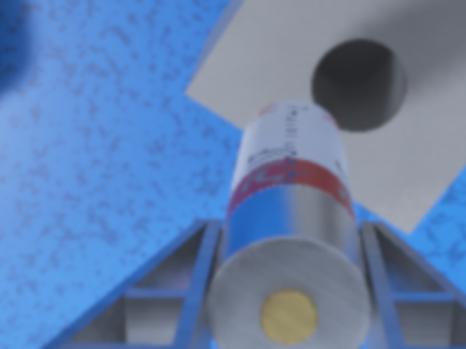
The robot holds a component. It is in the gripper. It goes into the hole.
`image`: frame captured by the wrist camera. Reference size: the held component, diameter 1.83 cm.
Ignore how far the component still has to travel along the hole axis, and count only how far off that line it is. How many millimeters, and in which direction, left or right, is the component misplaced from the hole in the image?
14 mm, left
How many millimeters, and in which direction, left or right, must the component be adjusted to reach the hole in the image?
14 mm, right
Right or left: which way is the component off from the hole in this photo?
It's off to the left.
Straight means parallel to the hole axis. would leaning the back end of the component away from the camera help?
yes
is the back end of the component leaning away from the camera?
no
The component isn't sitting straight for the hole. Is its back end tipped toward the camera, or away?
Toward
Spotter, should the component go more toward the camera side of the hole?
Yes
